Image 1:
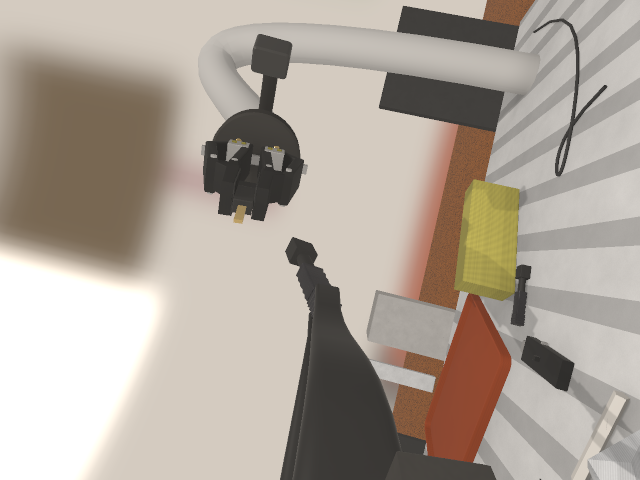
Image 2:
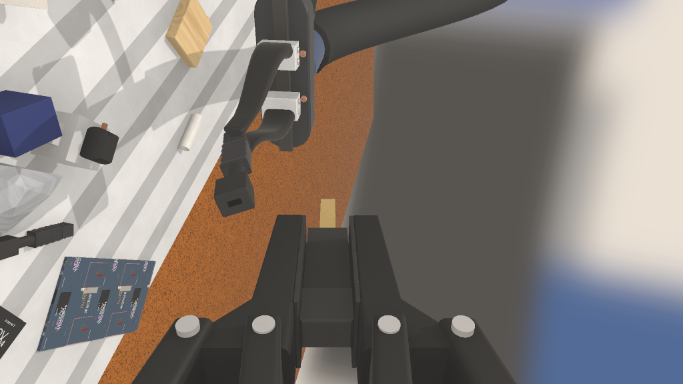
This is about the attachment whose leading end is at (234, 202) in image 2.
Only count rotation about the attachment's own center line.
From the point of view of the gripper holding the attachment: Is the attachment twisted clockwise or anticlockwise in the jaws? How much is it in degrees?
Clockwise, 15°
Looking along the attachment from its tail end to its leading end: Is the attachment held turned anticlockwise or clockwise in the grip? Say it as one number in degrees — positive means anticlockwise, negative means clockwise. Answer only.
-15
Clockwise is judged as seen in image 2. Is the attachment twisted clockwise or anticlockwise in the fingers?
Anticlockwise
